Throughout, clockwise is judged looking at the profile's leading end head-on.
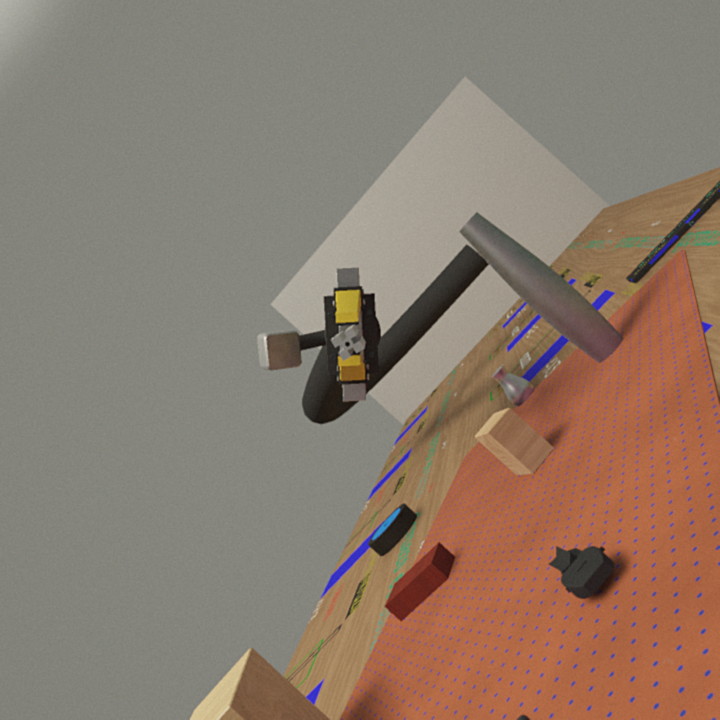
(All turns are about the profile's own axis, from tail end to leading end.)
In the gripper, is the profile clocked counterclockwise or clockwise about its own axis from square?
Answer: Counterclockwise

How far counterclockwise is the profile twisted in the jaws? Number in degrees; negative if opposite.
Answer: +27
